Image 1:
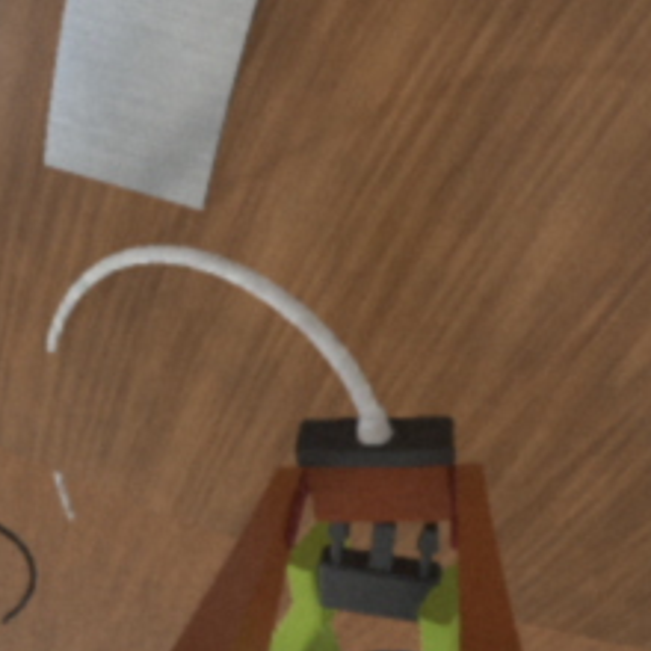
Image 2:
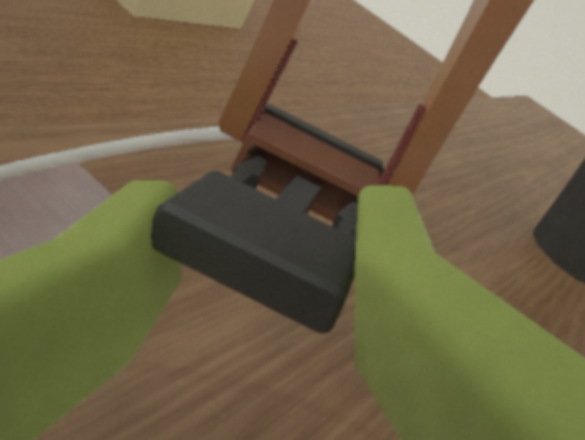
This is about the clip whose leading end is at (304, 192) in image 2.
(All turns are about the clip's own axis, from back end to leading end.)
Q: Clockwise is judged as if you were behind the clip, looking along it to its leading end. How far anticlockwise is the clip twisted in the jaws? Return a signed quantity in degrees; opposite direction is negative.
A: -22.4

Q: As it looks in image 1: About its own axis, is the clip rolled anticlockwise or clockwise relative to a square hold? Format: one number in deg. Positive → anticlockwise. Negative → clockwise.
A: 22.4

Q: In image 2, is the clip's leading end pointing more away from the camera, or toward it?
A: away
